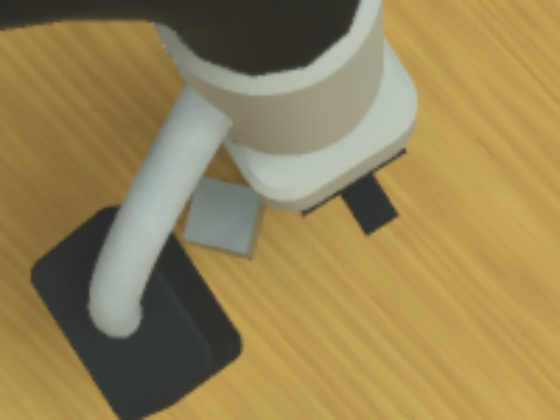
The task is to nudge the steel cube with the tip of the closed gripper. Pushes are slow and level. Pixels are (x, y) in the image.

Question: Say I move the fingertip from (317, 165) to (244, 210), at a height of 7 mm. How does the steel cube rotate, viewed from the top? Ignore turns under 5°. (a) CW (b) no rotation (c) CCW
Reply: b
